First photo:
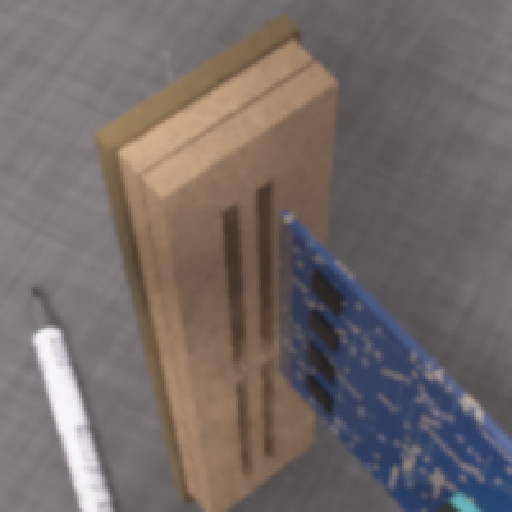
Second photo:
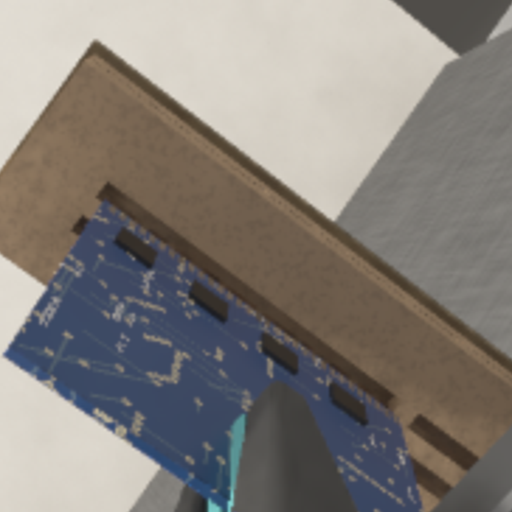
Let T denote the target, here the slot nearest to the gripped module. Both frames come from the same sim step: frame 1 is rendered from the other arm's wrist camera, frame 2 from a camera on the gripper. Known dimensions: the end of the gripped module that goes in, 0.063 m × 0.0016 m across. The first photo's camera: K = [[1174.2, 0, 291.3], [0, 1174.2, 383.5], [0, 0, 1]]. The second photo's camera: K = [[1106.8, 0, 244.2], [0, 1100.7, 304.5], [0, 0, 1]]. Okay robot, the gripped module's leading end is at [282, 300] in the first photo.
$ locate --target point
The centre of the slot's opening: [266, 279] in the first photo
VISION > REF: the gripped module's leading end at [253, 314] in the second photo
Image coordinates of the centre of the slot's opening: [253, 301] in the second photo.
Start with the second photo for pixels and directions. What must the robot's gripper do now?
It's lined up and straight, so push it straight in.
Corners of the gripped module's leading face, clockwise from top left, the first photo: [278, 217], [286, 212], [284, 366], [278, 370]
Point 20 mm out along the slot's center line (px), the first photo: [332, 350]
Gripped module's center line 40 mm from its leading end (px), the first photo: [420, 448]
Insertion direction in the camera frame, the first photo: [-0.64, -0.70, 0.32]
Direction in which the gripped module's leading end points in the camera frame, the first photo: [-0.64, -0.70, 0.32]
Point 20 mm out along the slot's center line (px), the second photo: [251, 341]
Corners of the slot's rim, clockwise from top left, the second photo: [107, 180], [403, 401], [390, 415], [95, 197]
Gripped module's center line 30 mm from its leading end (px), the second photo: [249, 381]
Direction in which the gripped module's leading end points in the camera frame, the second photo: [0.02, -0.31, 0.95]
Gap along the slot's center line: 5.5 mm
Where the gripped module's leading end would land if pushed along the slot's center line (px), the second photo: [253, 304]
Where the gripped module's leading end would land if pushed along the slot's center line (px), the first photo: [264, 281]
